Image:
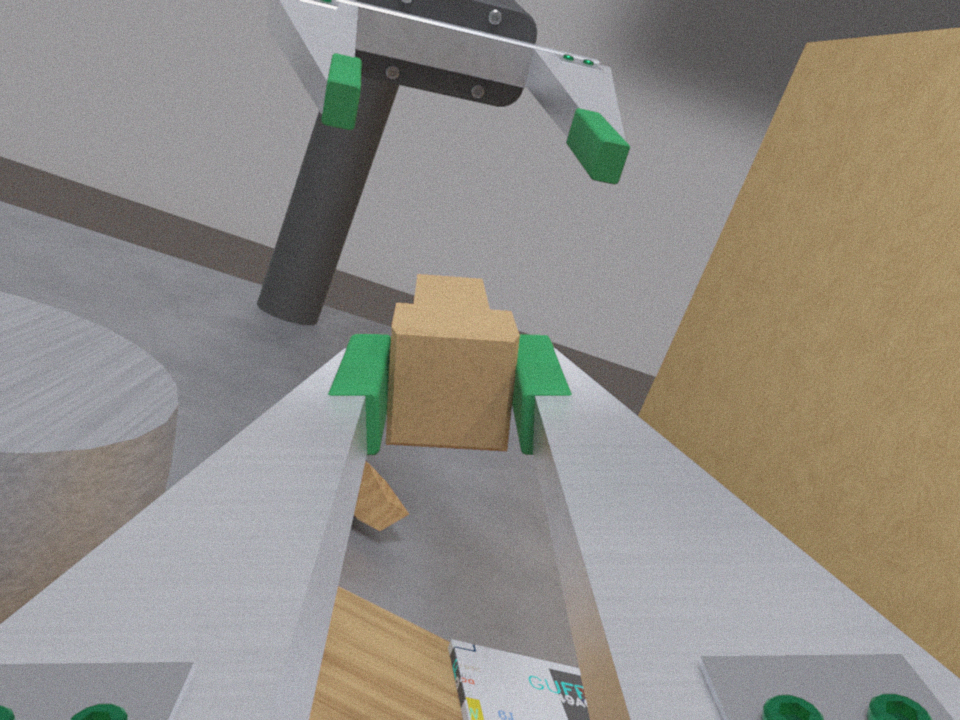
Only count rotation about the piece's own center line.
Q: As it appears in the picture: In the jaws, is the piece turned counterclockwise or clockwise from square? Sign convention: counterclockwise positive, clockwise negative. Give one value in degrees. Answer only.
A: -4.1
